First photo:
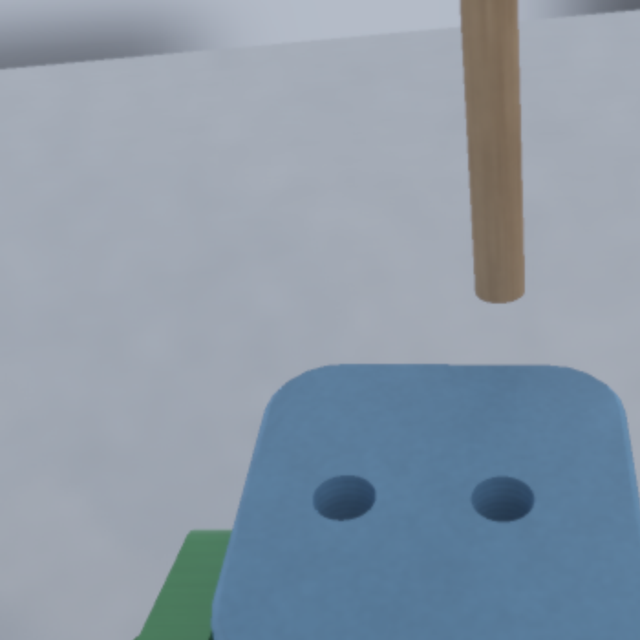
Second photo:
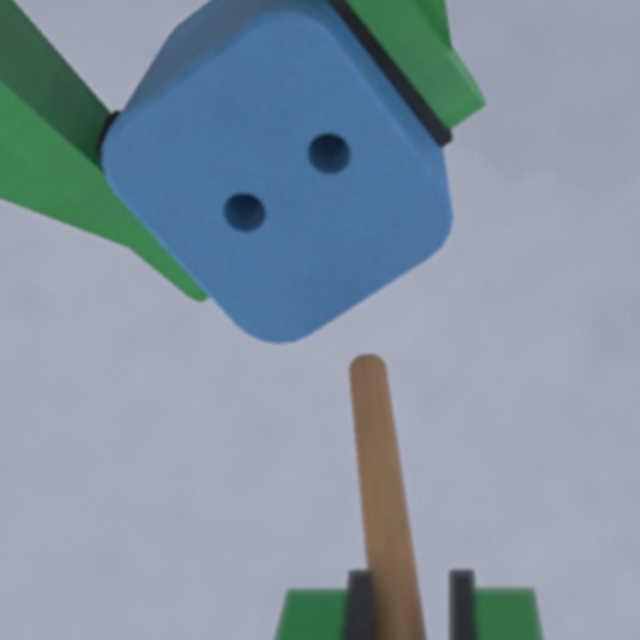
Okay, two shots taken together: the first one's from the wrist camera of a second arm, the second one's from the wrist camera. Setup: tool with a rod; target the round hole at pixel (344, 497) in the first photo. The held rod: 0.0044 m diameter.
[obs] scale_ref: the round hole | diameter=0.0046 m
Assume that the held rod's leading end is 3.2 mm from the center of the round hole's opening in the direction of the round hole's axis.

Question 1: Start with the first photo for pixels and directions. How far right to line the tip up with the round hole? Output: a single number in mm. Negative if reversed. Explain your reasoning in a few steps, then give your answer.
Tip at [500, 290], round hole at [344, 497]
Gap along the axis ≈ 3.2 mm
Pushed straight in, it lands at [499, 319]
Its miss has a component of 159.3 px right
Scale that way ≈ 12.28 px/mm
Offset = 159.3 / 12.28 = 13.0 mm
=> -13.0
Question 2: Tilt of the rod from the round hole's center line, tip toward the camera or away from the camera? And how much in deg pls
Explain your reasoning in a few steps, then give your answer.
If it were straight, the rod would be seen about 56° from end-on
It's seen about 60° from end-on
Its rear end leans 60 - 56 = 4° away from the camera, so its tip points toward the camera
=> Toward, 4 deg
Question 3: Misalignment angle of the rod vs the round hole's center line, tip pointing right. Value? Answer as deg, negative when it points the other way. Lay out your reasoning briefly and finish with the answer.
Tip at [500, 290]
20 mm back along its center line: [491, 71]
If it were straight, that would be at [503, 76]
The difference has a component of 10.4 px left
At about 12.77 px/mm, that's 10.4 / 12.77 = 0.8 mm
Its rear end leans asin(0.8 / 20) = 2° that way, so its tip points right
=> 2
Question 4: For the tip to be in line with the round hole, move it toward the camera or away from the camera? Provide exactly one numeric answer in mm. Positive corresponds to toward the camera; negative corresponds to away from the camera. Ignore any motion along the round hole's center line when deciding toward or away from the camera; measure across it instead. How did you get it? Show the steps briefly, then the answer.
The first photo: tip at [500, 290], round hole at [344, 497]
The second photo: tip at [367, 369], round hole at [329, 153]
Let g be the gap along the axis, d the offset away from the first photo's camera, and s the offset to the right in the first photo
s ≈ 13.0 mm
In the first photo it looks 16.3 mm out along the axis: 0.71 g + 0.7 d - 0.08 s = 16.3
In the second photo it looks 7.0 mm across the axis (right is positive): 0.73 d - 0.68 s = 7.0
Solving: g = 3.0 mm, d = 21.7 mm
=> 21.7
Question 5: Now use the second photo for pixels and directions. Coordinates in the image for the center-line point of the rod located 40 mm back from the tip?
[397, 616]
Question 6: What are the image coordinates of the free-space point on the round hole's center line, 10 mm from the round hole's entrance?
[325, 189]
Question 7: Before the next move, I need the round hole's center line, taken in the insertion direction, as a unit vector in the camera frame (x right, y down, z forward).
[-0.06, -0.54, 0.84]
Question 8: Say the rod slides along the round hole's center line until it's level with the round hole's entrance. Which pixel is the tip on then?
[367, 356]
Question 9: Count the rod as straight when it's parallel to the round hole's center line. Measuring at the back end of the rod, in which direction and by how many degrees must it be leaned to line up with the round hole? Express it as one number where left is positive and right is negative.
+4°
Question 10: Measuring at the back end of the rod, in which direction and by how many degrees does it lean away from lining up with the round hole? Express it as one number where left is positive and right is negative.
-4°
